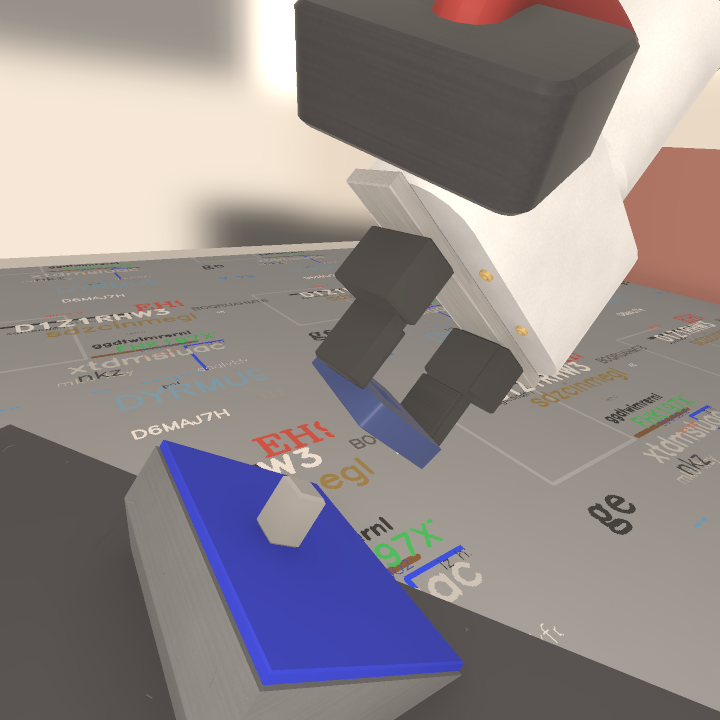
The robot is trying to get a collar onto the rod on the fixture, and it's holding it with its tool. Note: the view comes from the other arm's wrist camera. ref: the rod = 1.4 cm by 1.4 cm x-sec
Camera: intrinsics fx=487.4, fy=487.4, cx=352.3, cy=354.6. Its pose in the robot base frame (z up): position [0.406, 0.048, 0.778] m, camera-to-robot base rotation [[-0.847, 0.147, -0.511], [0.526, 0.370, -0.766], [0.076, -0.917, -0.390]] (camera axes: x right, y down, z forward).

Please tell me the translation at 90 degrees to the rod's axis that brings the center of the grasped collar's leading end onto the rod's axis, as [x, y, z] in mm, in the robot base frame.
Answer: [1.3, -5.7, 0.8]
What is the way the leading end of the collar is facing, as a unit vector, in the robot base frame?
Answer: [0.65, -0.15, -0.74]
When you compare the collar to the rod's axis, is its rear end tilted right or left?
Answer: Right
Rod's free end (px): (306, 487)
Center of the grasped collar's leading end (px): (366, 415)
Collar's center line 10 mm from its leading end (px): (384, 396)
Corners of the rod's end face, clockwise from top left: (288, 475), (309, 481), (323, 498), (301, 492)
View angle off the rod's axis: 72°
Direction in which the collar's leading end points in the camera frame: [-0.69, 0.72, 0.07]
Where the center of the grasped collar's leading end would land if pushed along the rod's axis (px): (315, 496)
